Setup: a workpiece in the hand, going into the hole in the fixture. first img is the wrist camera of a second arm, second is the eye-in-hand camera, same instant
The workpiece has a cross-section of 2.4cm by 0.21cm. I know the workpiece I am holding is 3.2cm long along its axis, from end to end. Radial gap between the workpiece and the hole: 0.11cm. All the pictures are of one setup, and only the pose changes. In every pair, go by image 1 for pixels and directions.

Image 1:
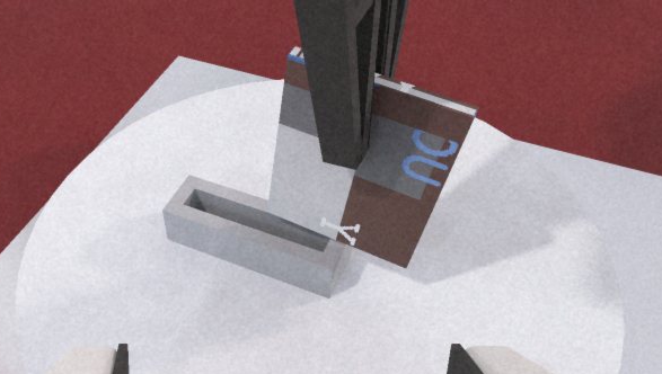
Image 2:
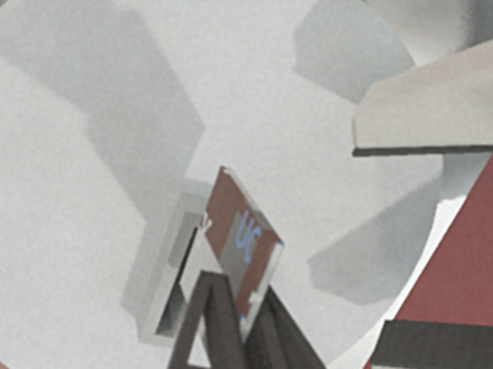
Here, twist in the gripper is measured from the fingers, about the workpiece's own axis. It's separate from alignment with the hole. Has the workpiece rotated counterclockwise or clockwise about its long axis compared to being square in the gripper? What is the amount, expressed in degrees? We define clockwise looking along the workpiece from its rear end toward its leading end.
0.2° counterclockwise
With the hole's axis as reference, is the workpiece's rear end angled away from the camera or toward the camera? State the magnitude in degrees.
4.0° toward
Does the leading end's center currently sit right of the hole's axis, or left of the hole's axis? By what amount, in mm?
13.4 mm right

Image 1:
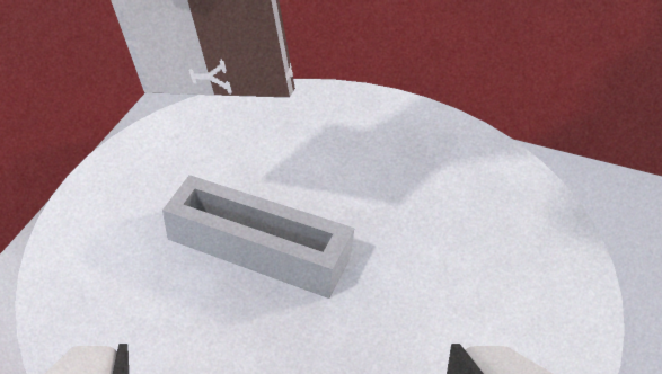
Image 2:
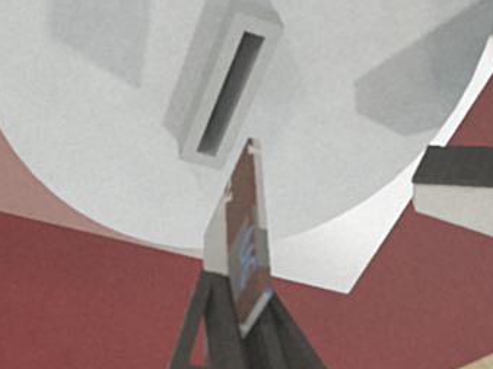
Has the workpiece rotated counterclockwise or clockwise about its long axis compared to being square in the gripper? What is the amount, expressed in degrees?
3.0° counterclockwise
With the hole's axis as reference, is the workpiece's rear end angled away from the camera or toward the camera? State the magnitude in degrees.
5.9° away
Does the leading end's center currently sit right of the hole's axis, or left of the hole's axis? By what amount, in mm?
5.2 mm left

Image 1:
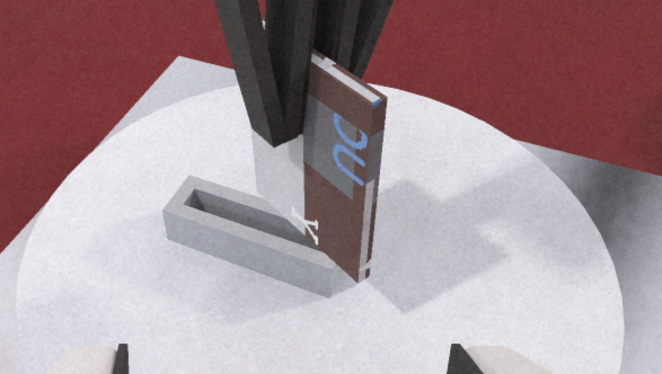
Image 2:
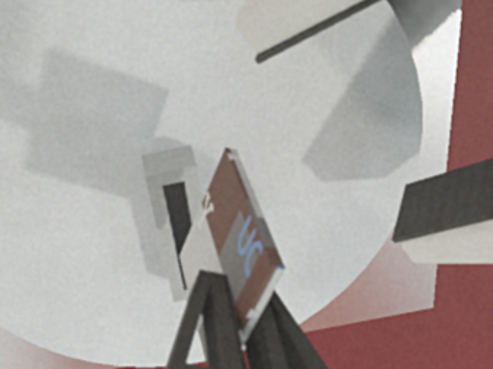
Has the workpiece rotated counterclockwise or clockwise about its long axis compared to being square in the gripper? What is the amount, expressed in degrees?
0.1° clockwise
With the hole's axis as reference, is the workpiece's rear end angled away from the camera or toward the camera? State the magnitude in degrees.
0.8° toward
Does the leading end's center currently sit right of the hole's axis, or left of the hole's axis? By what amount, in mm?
8.7 mm right
